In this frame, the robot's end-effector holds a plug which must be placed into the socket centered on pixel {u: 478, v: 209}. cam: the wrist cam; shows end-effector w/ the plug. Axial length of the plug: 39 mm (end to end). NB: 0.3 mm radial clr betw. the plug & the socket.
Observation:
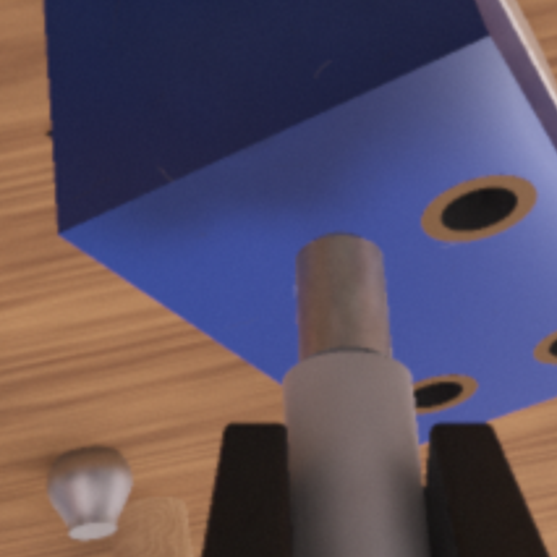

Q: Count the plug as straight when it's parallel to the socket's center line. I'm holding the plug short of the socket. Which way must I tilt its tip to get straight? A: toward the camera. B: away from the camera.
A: A
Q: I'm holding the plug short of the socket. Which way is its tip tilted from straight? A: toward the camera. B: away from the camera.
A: B
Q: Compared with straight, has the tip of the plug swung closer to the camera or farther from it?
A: farther
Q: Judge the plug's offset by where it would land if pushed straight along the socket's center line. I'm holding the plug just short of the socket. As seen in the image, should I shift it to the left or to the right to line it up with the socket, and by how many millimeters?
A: To the right, 15.2 mm
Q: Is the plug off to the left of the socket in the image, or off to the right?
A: It's off to the left.
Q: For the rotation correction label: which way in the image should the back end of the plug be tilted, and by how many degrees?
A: Right, 9°
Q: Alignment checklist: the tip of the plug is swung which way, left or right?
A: right
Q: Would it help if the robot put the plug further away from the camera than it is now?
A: Yes
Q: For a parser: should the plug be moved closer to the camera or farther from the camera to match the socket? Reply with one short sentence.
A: It should be moved farther from the camera.
